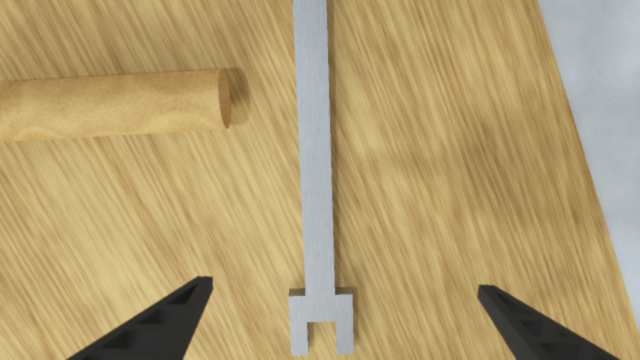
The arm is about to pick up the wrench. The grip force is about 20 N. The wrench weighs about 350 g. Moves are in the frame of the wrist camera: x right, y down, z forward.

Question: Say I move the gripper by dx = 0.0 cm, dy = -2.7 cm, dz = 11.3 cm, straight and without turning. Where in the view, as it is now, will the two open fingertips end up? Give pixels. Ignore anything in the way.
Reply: [260, 184] and [406, 189]

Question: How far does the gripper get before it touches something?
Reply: All the way

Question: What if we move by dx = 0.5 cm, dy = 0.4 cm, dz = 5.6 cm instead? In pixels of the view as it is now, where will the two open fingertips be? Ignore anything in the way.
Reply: [257, 262] and [445, 268]

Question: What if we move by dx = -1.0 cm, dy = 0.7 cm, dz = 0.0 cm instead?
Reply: [178, 305] and [443, 313]

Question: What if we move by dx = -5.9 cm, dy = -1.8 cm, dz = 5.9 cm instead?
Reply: [100, 208] and [286, 214]
